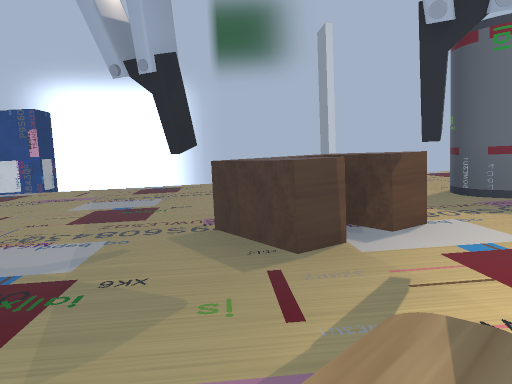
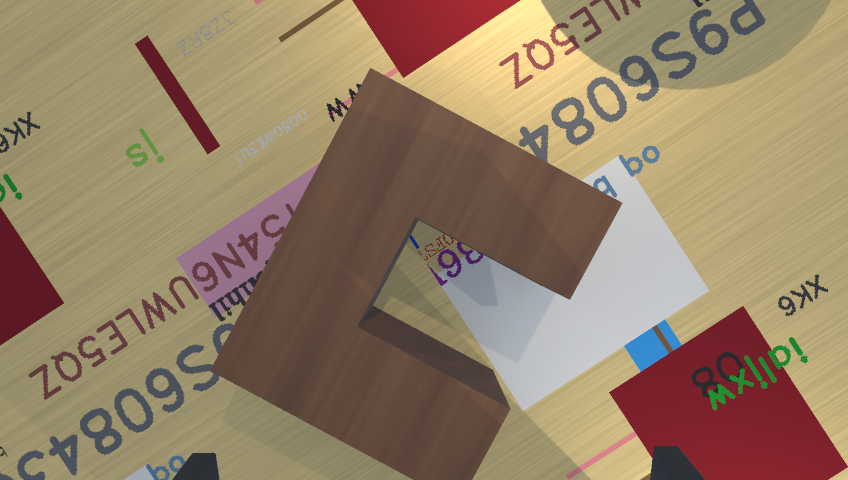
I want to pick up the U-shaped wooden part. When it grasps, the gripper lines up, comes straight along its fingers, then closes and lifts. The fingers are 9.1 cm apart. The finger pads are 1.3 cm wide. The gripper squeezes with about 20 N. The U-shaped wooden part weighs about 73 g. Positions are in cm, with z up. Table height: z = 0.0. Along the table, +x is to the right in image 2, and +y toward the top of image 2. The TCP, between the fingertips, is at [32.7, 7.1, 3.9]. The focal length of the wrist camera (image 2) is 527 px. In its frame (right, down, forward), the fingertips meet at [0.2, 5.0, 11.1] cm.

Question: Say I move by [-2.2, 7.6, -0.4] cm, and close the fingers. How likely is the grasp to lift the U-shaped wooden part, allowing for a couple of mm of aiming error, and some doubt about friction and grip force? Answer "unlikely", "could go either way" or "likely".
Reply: unlikely

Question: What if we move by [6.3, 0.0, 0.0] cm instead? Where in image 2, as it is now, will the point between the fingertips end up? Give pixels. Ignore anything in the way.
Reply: [736, 476]

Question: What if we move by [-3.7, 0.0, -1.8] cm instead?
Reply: [283, 440]

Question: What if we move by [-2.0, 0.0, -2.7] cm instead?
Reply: [355, 427]
